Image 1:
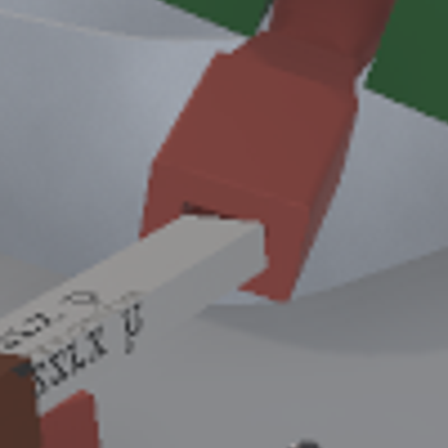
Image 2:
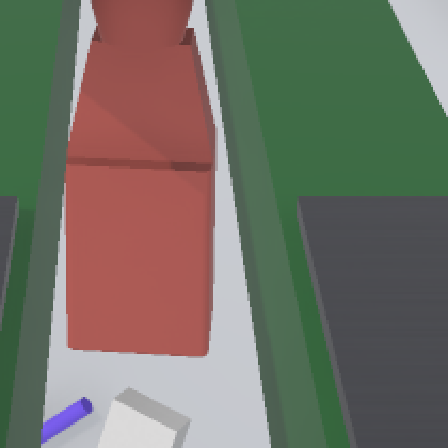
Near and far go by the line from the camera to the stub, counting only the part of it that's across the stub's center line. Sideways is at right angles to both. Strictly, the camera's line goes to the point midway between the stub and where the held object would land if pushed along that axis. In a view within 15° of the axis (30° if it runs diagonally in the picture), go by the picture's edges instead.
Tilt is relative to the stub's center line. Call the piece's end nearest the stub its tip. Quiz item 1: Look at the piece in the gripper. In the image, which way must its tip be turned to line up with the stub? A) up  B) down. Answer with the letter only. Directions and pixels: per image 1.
A
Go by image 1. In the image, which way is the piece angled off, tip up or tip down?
Tip down
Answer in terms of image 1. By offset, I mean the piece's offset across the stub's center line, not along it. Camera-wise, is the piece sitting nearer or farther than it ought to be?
farther
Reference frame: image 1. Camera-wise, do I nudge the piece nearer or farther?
nearer
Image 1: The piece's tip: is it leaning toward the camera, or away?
toward
